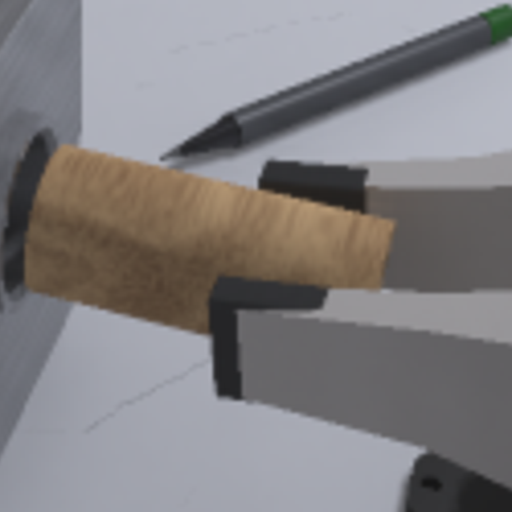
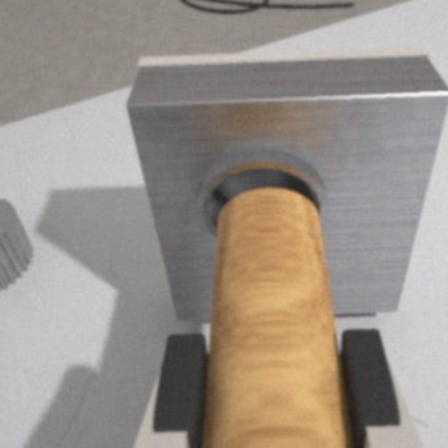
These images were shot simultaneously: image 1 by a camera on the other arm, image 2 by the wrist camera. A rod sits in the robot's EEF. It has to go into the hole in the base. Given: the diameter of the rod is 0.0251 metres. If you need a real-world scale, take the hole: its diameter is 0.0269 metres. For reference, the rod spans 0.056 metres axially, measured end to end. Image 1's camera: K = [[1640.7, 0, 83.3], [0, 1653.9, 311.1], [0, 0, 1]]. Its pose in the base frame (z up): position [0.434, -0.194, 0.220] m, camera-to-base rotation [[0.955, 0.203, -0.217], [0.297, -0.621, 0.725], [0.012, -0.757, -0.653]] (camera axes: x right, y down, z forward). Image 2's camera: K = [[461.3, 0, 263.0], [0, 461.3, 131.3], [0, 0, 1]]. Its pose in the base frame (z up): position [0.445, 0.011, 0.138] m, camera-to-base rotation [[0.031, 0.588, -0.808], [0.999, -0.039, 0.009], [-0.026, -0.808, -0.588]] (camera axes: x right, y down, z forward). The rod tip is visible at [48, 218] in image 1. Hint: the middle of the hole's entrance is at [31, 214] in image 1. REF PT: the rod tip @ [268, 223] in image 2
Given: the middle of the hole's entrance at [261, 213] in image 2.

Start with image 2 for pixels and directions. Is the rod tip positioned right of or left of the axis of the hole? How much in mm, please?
1.6 mm right

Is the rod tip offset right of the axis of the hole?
Yes

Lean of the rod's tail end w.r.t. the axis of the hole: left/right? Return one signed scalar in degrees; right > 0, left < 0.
-1

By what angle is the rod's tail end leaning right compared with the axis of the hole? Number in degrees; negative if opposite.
-1

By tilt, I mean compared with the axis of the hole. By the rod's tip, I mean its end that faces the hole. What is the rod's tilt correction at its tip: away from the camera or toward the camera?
The tip needs 2° away from the camera.

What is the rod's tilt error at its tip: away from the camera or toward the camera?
The tip is off by 2° toward the camera.

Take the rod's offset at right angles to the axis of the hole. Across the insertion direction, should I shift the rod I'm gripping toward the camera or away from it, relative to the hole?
I should shift it toward the camera.
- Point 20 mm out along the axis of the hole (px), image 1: [147, 238]
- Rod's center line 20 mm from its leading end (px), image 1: [163, 246]
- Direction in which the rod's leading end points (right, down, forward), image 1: [-0.95, -0.24, 0.20]
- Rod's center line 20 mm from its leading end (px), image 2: [271, 296]
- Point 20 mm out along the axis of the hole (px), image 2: [264, 280]
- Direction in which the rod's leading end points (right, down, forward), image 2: [-0.02, -0.62, 0.78]
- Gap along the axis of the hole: 2.4 mm
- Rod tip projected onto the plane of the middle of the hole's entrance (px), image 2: [268, 216]
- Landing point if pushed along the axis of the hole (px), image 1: [34, 215]
